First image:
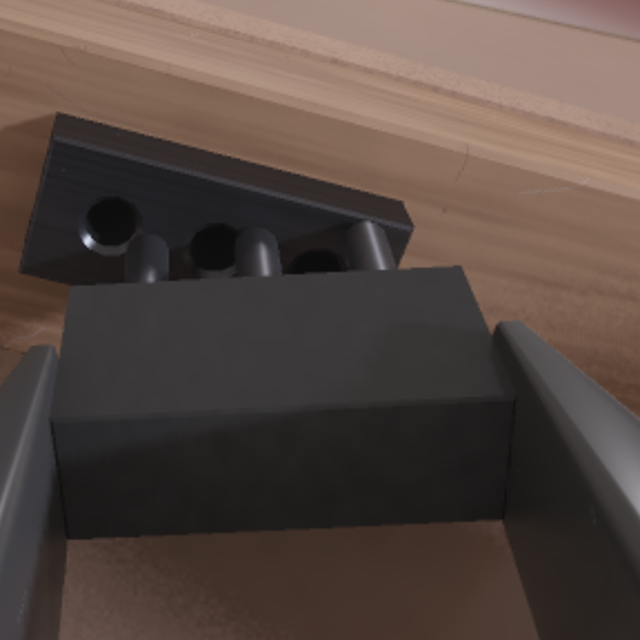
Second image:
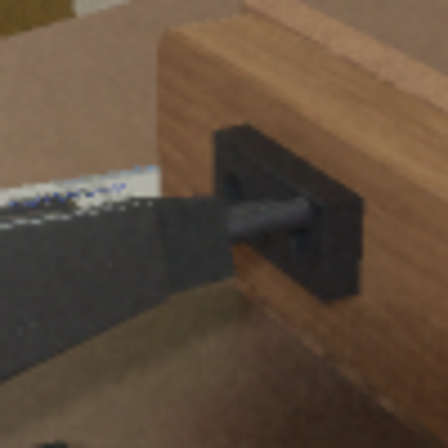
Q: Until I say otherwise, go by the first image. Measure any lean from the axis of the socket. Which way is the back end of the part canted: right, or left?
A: It's canted left.
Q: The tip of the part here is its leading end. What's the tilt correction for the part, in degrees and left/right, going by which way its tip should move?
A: 2° left
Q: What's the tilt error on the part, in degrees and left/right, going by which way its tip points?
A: 2° right
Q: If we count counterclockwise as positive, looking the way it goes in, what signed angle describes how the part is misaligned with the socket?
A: 19°
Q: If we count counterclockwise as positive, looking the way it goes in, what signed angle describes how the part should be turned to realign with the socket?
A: -19°
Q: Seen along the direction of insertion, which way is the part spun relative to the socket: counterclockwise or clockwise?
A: It's spun counterclockwise.
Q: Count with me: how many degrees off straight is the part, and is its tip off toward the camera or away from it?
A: 2 degrees, toward the camera.
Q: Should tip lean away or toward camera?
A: away
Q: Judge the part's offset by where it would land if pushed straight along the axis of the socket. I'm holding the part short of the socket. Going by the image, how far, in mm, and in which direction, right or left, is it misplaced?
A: 5 mm, right
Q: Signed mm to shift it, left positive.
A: 5 mm
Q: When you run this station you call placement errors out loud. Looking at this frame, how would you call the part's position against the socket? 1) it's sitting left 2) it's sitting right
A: 2
